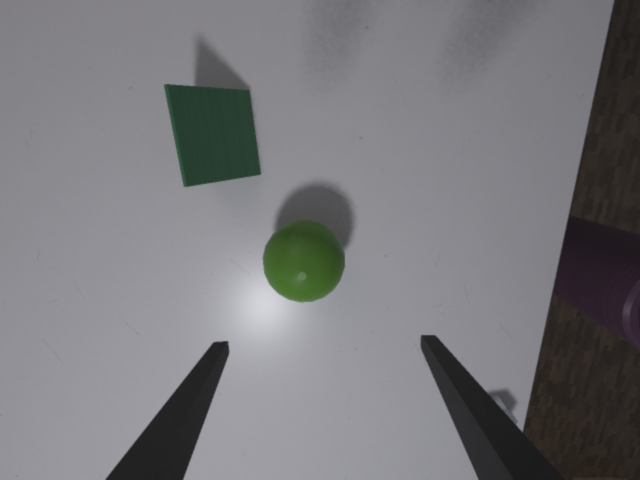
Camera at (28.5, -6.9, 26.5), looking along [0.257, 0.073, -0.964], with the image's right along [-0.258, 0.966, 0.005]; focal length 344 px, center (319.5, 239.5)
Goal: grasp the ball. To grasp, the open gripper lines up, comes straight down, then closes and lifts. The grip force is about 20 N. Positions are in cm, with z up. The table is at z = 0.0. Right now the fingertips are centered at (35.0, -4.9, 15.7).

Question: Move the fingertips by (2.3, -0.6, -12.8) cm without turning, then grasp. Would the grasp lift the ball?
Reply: Yes.
